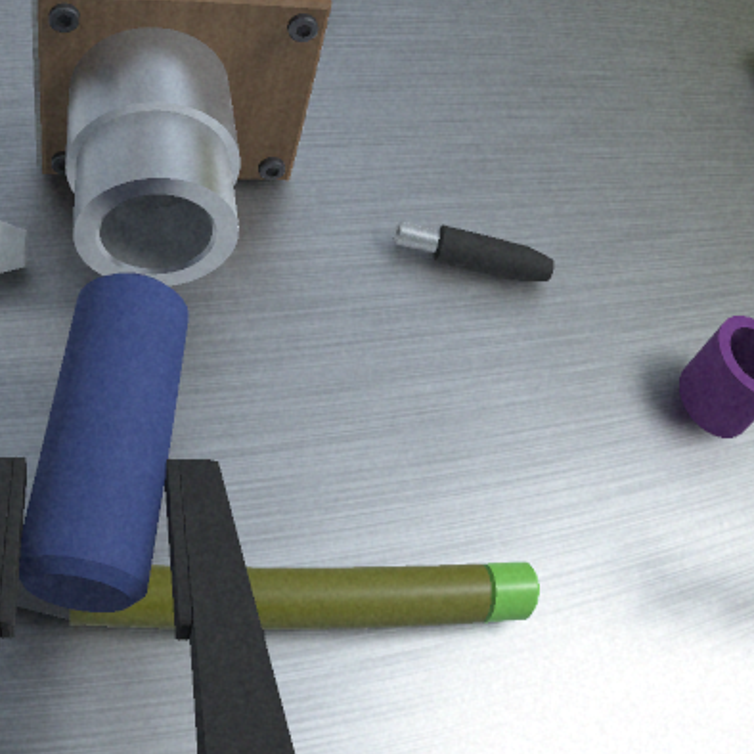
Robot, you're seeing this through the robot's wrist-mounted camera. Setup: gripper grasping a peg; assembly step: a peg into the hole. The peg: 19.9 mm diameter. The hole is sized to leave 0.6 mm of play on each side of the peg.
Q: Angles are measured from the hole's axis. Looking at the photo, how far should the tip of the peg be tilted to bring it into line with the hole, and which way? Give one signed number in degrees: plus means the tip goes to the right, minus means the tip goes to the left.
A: -9.5°

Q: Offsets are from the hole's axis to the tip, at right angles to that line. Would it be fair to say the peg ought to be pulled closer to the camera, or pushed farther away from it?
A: pulled

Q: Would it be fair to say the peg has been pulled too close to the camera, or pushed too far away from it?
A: pushed

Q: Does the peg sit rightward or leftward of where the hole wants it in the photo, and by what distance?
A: Leftward, 4.4 mm

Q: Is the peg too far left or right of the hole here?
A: left

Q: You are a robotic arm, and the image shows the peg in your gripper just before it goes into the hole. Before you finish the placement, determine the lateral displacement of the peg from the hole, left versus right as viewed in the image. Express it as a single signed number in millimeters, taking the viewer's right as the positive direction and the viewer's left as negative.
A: -4.4 mm
